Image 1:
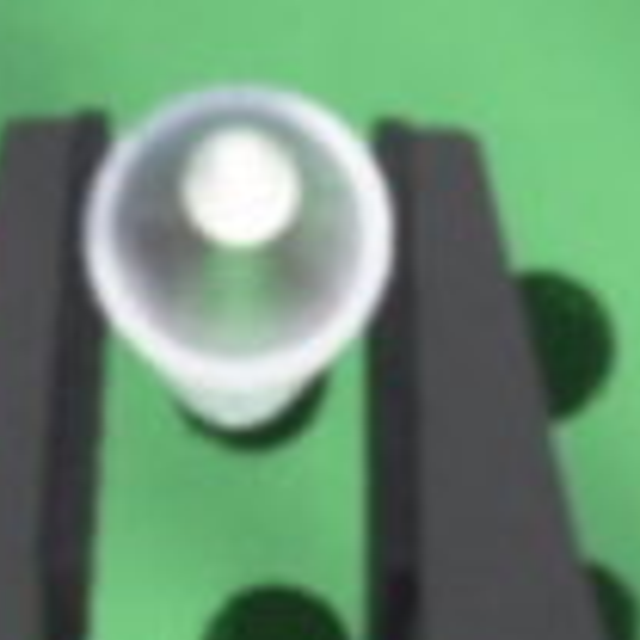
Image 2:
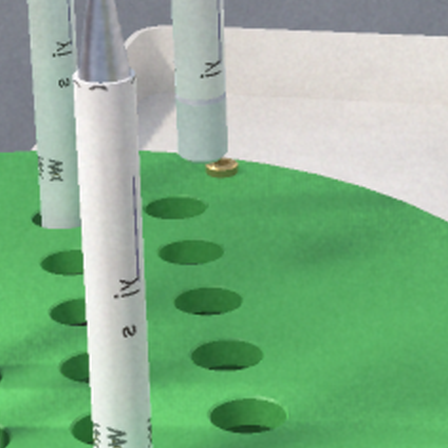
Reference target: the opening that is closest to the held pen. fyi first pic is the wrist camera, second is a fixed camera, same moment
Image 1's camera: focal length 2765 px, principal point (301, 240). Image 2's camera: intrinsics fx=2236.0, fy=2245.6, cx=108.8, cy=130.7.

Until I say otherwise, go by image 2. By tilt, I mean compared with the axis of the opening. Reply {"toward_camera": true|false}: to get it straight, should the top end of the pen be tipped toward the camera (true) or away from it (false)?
{"toward_camera": false}

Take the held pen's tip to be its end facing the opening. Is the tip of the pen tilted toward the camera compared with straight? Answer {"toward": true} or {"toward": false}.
{"toward": false}

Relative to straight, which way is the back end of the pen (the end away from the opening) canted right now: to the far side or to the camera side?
Camera side

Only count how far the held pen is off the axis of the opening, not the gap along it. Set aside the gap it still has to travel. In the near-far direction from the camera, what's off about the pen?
It's too near the camera.
